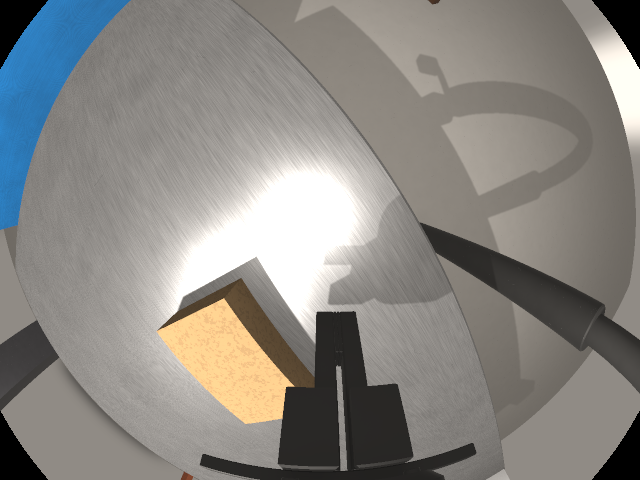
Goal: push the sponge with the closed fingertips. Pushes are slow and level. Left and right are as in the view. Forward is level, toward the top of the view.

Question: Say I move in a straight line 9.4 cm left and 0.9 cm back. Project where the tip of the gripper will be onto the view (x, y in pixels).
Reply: (194, 322)

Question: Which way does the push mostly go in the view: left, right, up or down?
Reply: left

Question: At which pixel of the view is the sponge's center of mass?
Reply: (241, 364)

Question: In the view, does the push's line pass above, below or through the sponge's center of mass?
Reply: Above it

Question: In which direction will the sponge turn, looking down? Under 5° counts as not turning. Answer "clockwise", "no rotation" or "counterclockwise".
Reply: counterclockwise

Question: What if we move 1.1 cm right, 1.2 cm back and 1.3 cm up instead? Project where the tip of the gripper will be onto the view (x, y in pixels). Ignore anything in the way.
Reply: (355, 348)

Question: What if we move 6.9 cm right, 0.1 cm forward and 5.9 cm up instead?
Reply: (493, 369)

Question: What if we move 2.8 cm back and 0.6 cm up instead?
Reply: (334, 361)

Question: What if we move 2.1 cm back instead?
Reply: (334, 347)

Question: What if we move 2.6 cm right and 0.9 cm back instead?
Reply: (377, 330)

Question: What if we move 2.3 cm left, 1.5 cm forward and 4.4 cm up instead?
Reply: (284, 347)
